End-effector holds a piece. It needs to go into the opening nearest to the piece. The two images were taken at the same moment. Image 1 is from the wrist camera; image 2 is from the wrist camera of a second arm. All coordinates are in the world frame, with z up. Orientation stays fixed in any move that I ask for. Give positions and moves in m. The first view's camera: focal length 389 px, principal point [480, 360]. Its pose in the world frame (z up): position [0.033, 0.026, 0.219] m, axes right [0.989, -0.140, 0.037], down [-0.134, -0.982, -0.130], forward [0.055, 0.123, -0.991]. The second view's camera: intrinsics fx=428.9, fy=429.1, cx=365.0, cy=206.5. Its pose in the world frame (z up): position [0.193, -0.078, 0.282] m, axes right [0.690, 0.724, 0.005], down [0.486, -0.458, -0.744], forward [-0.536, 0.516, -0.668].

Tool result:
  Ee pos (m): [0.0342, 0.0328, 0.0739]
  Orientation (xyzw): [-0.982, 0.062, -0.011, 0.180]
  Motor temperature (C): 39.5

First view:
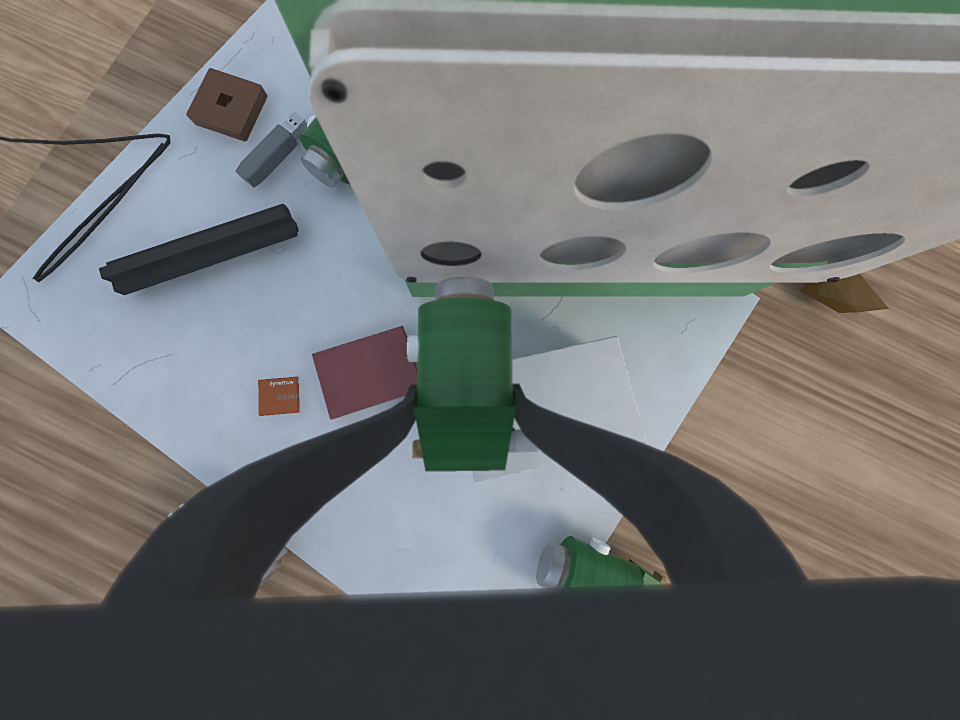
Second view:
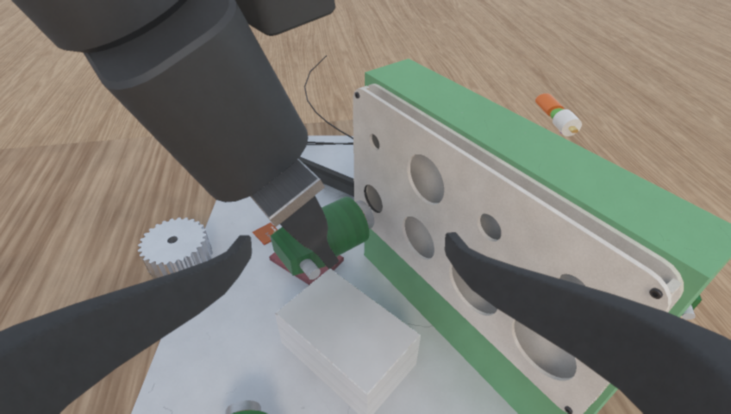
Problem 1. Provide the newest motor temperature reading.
39.5 C
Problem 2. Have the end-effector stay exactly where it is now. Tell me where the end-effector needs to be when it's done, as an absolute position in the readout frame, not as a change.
[0.0342, 0.0328, 0.0739]
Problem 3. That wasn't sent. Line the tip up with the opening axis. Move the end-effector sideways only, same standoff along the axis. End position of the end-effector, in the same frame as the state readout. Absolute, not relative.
[0.0296, 0.0334, 0.0791]
